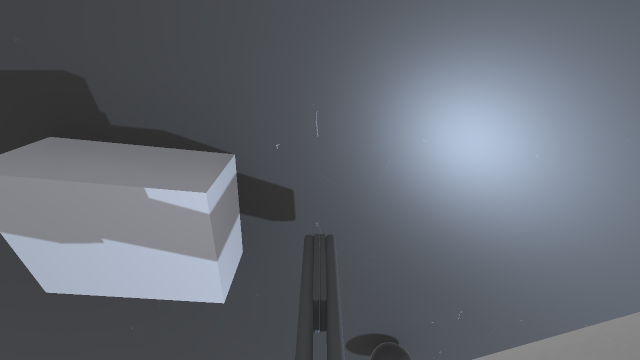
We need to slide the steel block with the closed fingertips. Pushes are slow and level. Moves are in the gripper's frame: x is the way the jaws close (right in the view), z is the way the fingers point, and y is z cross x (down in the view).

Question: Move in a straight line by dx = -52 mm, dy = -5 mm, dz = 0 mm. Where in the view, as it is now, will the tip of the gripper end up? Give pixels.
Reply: (202, 241)

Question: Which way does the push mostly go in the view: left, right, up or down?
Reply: left

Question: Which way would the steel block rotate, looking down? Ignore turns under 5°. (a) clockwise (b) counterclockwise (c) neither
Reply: c
